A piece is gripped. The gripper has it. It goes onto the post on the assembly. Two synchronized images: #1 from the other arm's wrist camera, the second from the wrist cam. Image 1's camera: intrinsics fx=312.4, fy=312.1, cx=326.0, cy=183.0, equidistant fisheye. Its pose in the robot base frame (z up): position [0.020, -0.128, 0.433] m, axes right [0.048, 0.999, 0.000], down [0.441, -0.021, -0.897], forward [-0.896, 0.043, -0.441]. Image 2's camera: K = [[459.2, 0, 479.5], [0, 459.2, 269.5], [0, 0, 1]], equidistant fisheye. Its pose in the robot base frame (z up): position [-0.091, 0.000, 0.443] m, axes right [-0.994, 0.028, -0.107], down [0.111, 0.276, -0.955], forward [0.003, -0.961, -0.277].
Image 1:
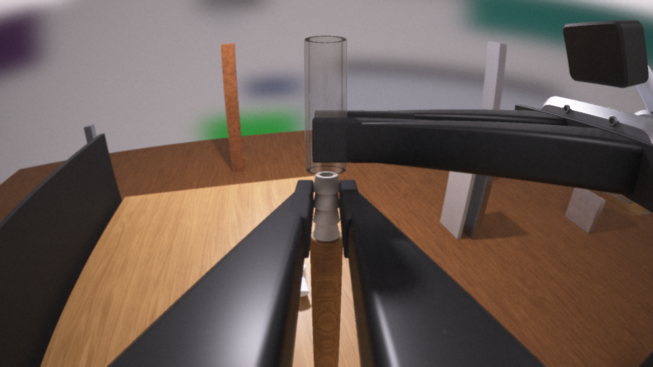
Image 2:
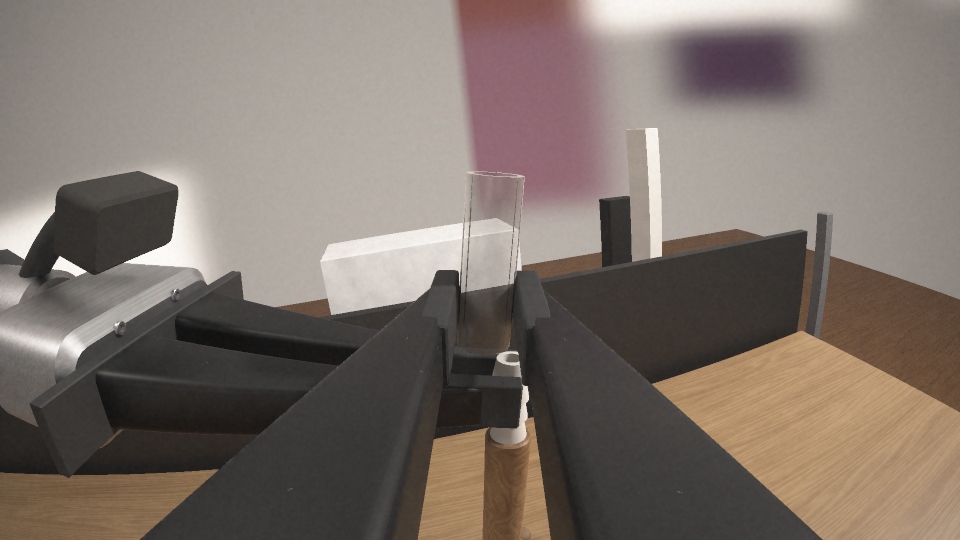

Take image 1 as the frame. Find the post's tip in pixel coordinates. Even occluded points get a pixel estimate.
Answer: (326, 174)
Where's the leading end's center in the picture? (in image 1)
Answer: (325, 170)
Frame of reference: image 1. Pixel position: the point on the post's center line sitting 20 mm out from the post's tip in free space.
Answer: (326, 126)
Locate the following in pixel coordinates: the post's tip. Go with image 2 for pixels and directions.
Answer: (512, 358)
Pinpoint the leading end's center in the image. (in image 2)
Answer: (483, 343)
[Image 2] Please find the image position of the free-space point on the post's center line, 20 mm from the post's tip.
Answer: (514, 294)
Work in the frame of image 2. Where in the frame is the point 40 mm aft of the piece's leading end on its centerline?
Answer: (493, 207)
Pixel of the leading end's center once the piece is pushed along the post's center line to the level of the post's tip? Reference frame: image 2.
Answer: (482, 357)
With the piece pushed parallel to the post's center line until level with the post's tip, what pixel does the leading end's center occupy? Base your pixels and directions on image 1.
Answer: (325, 181)
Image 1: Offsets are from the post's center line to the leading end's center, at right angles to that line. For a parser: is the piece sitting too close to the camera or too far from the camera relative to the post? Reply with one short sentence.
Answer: It is too close to the camera.
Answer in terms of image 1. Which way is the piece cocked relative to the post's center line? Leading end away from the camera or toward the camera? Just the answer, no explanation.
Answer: Toward
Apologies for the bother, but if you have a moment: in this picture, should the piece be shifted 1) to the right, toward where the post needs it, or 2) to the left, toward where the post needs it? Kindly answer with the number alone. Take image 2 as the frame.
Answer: 1
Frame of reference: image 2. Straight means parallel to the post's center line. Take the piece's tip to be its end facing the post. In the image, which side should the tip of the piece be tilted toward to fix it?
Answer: Right
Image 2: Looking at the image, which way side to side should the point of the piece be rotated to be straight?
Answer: Right
